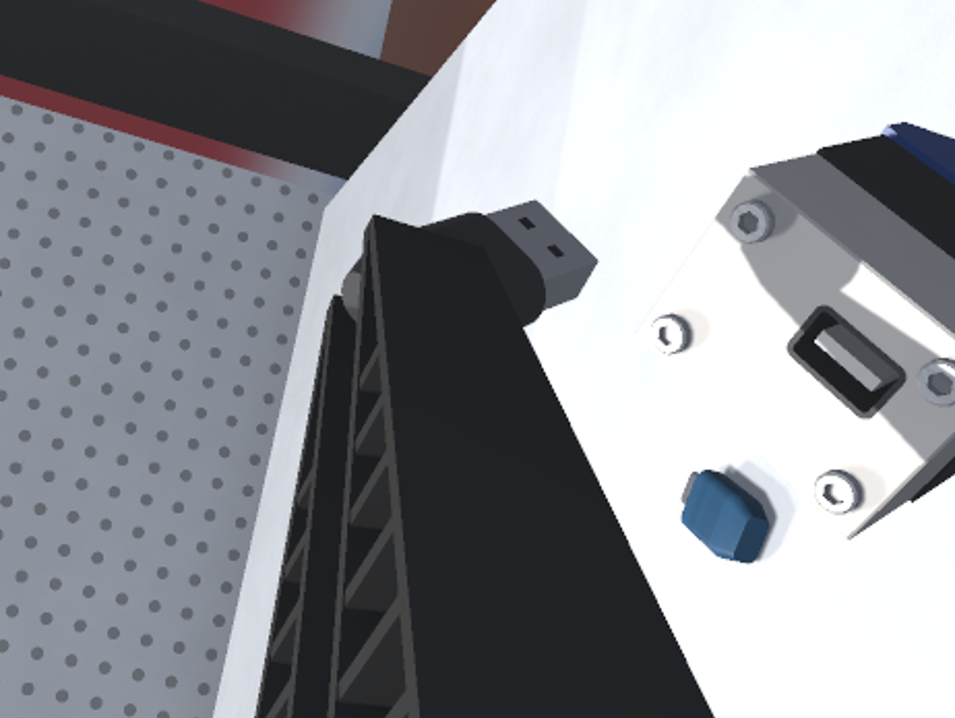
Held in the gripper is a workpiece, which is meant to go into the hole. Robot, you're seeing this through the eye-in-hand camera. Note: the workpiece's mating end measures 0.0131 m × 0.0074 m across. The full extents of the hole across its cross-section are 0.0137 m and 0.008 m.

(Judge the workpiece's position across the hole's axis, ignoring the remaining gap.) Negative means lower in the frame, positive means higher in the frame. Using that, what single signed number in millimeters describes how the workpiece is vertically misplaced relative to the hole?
+27.8 mm
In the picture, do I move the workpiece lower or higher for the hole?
Move it lower in the picture.
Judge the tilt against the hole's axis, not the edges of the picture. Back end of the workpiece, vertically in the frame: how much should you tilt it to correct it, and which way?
3°, up
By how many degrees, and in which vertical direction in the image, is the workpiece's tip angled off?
3° up
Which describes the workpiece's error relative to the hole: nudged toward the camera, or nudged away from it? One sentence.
It's nudged away from the camera.
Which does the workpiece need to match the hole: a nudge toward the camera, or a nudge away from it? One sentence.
It needs a nudge toward the camera.
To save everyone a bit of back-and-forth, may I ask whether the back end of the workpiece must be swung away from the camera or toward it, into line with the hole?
Toward
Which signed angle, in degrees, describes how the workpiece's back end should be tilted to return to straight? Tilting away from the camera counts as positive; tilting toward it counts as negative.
-5°
